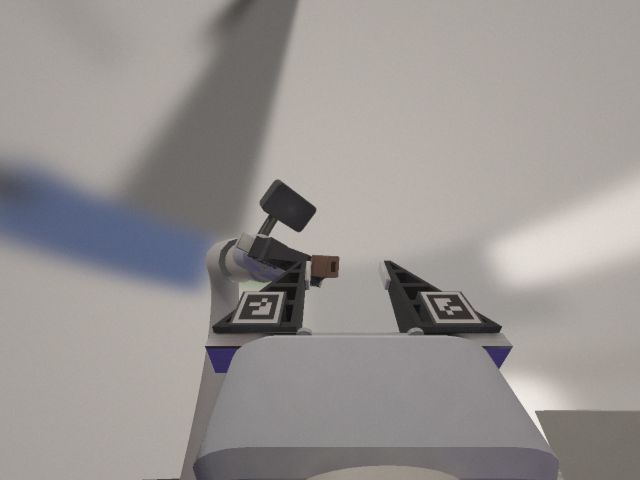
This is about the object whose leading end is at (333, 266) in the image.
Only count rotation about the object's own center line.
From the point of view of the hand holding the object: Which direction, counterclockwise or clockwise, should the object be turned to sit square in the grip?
Counterclockwise
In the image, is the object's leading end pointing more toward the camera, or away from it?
Toward
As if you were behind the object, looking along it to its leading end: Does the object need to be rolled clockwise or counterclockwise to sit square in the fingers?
Counterclockwise
